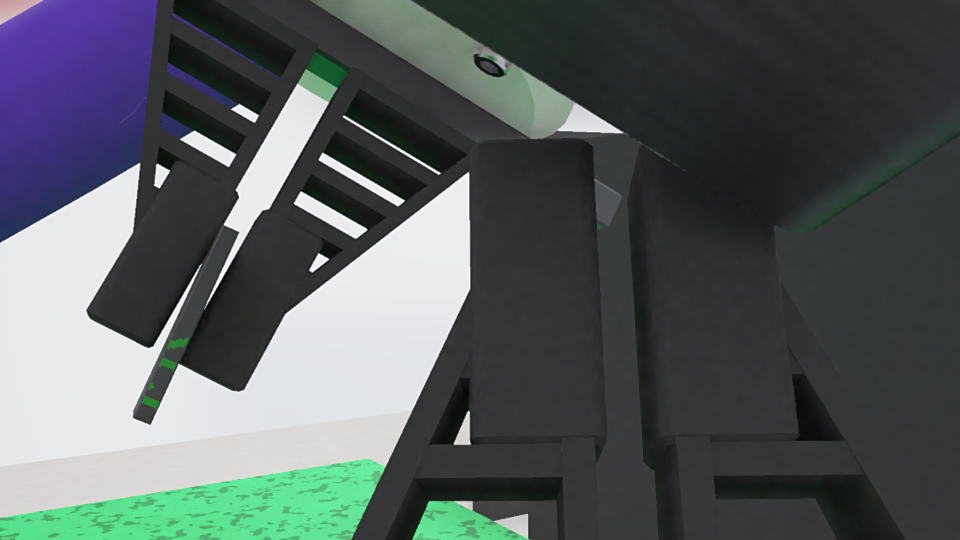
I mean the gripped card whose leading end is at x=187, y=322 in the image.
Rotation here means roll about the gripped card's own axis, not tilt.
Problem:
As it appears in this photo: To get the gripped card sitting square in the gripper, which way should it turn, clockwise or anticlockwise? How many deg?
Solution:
Clockwise, 5°

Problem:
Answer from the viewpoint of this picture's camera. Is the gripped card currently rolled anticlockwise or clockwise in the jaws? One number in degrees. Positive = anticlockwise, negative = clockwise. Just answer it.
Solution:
5
